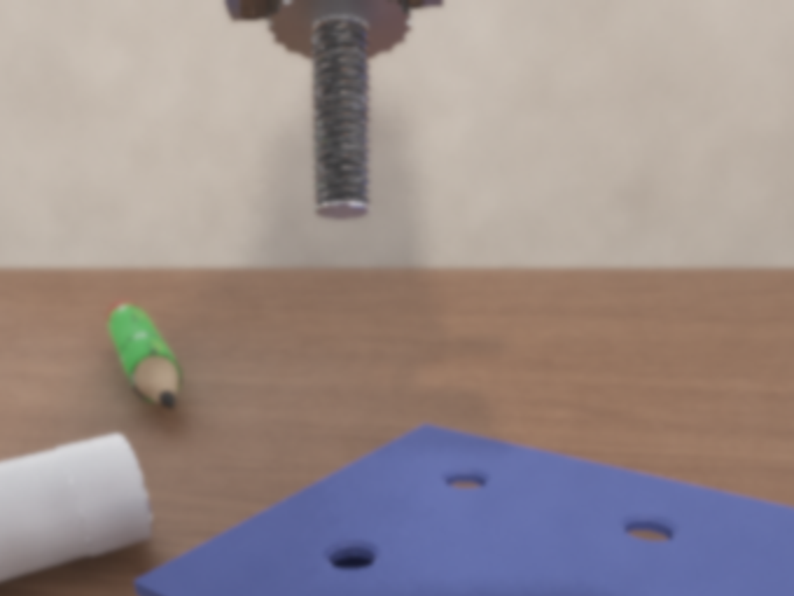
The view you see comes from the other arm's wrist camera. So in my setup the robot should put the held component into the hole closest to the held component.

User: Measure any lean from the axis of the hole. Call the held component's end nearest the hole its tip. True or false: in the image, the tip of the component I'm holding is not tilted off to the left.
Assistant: False
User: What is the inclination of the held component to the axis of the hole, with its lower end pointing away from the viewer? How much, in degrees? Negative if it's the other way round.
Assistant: -18.9
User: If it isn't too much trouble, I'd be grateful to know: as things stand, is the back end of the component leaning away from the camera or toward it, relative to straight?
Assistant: Away
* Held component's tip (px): (342, 212)
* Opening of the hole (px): (352, 554)
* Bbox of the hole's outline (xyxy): [328, 542, 375, 566]
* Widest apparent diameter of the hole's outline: 47 px
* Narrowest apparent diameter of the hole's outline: 24 px
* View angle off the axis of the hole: 59.5°
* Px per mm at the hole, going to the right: 5.7
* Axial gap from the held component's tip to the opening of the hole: 54 mm
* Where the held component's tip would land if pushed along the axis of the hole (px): (356, 549)
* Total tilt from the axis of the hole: 19.0°
